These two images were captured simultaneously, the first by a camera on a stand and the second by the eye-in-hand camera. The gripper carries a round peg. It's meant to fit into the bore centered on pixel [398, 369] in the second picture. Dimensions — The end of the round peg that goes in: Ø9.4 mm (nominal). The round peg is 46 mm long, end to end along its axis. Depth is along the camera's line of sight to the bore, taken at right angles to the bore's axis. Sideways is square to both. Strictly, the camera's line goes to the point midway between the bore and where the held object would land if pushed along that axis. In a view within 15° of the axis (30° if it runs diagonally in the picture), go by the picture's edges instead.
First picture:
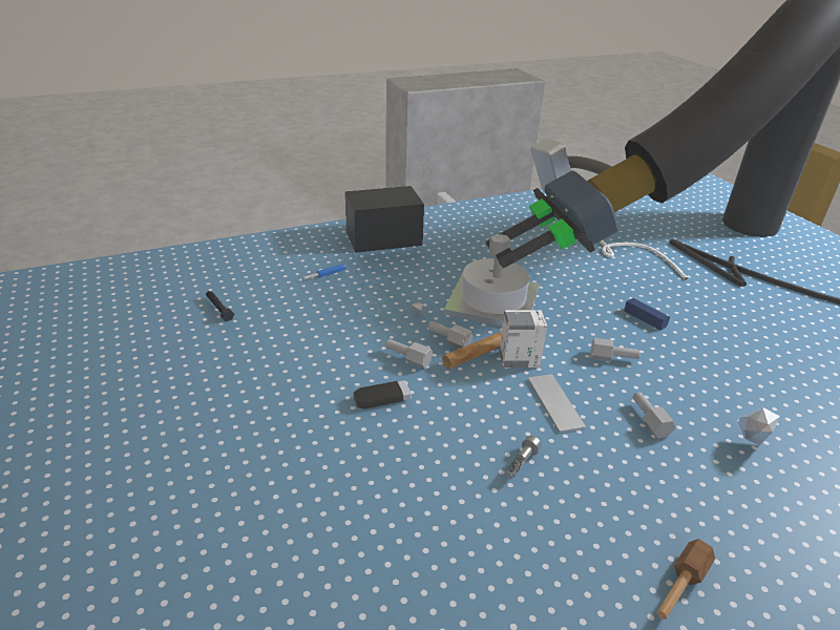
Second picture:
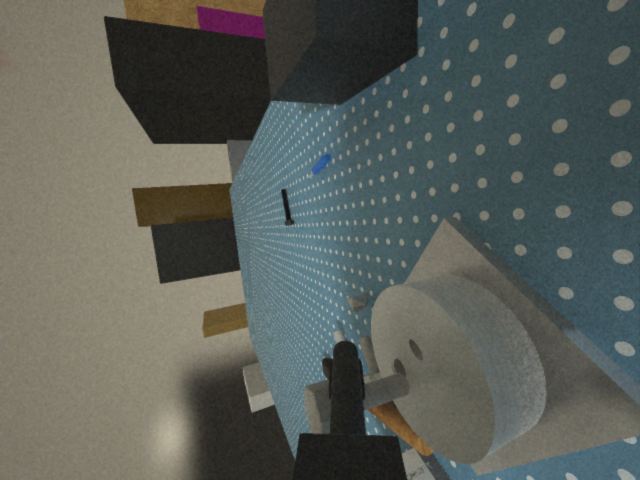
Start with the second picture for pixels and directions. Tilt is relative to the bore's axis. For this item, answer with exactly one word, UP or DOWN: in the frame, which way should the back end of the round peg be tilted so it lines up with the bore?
DOWN
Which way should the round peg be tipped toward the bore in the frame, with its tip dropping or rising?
rising
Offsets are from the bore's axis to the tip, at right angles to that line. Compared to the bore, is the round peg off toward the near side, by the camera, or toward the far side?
Toward the near side, 6.3 mm.
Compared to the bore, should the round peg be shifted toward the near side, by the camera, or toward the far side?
Toward the far side, 6.3 mm.
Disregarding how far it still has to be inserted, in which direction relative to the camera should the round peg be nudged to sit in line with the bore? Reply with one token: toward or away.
away
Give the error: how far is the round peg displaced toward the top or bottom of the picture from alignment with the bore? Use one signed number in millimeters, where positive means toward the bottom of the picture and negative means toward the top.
+6.4 mm
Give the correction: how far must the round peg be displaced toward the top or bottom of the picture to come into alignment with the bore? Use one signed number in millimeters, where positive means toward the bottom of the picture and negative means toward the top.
-6.4 mm
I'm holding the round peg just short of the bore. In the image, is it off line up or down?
down
